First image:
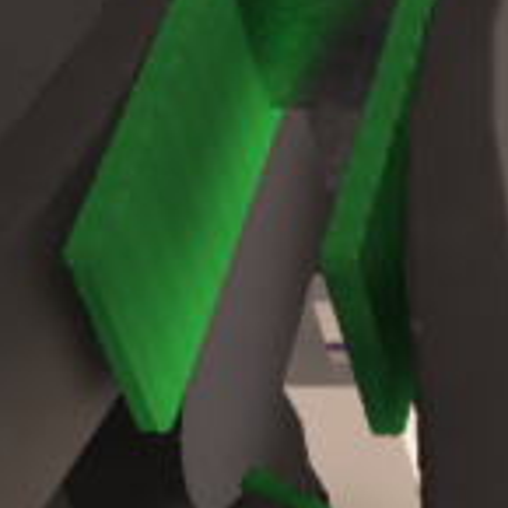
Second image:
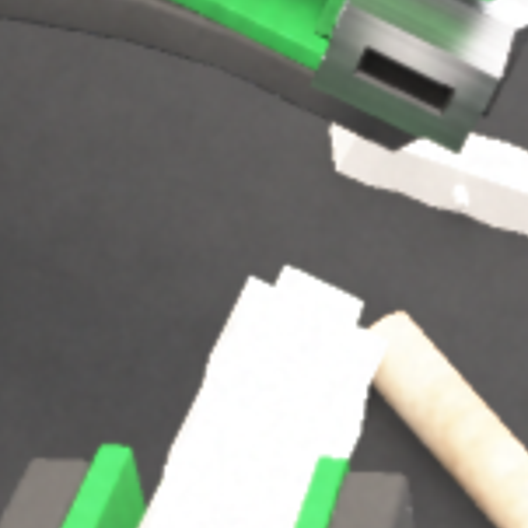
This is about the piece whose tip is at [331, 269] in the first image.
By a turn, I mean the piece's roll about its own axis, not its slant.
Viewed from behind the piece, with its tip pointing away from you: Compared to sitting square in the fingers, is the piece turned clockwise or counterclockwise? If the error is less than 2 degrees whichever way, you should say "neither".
Clockwise

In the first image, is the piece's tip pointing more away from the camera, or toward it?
Toward

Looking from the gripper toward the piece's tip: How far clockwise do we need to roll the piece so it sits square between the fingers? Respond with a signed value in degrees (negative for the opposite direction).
-29

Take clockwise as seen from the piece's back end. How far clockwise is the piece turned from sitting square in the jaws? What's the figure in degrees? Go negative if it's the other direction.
29

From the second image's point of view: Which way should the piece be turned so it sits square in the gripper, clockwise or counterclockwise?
Counterclockwise
